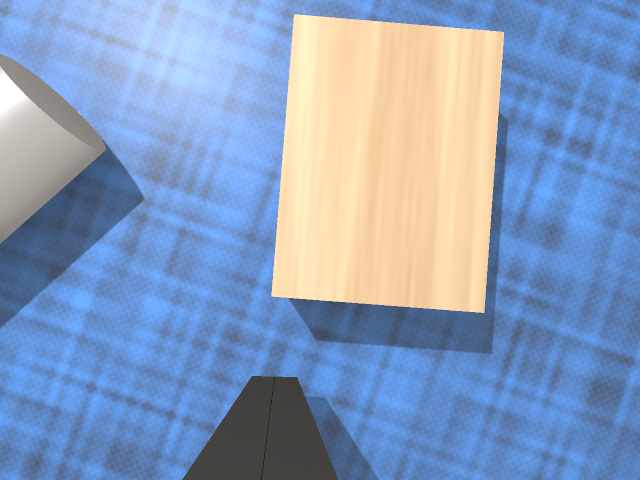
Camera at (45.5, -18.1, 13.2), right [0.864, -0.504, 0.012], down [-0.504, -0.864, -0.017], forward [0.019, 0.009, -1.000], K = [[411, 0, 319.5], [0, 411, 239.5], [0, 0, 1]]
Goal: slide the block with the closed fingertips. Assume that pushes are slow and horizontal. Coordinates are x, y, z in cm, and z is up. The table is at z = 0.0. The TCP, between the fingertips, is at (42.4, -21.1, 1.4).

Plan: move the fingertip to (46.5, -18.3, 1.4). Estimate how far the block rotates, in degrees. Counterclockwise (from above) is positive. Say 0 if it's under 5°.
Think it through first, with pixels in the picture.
The push goes from (276, 389) to (351, 234).
In the picture, it goes mostly up.
The center of mass is at (380, 172).
The push's line passes through the center of mass.
Pushing up, through the center of mass, slides it with almost no turn.
Answer: 0
